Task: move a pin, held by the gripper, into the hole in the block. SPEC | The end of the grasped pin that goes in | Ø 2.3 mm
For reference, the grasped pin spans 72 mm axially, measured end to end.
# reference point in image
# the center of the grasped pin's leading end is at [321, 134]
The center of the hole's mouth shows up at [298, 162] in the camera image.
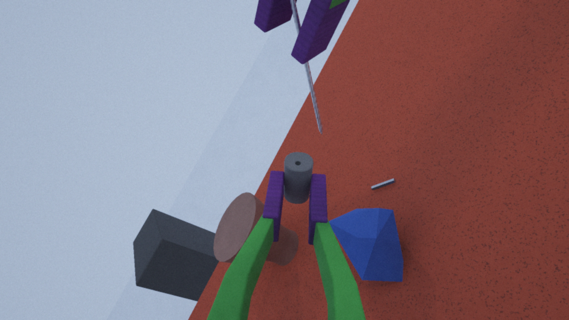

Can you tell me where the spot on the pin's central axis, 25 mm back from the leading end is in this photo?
[313, 94]
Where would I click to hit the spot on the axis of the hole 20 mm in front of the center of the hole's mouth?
[299, 134]
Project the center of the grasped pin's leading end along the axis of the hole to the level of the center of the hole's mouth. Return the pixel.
[321, 136]
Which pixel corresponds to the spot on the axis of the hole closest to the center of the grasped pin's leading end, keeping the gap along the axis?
[298, 161]
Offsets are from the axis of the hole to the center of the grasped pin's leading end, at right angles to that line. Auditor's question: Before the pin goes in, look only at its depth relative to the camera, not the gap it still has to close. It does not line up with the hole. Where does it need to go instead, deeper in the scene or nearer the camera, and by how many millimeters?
Nearer the camera, 21.6 mm
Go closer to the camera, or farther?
Closer.
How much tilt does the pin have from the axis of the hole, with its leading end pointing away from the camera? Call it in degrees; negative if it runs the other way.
-10
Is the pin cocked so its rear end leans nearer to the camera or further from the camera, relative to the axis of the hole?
Further
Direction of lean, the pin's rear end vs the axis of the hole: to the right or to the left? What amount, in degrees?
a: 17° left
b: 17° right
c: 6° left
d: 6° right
a
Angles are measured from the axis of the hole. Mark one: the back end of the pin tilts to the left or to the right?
left
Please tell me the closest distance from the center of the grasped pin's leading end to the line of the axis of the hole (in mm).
24.2 mm
